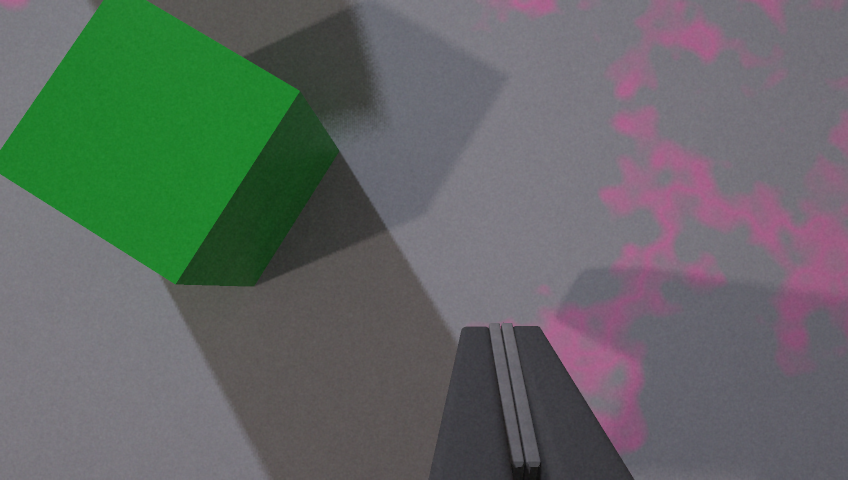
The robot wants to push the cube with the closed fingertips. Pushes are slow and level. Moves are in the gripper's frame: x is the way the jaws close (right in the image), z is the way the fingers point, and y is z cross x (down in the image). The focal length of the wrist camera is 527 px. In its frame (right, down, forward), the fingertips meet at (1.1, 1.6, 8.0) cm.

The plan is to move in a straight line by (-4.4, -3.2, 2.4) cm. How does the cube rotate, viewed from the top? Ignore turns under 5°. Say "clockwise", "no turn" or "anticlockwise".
anticlockwise

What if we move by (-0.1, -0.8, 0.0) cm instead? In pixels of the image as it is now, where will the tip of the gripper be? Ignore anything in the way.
(497, 303)

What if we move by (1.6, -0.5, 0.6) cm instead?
(602, 291)

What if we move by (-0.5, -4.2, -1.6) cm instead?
(484, 105)

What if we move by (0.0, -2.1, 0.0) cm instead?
(507, 224)
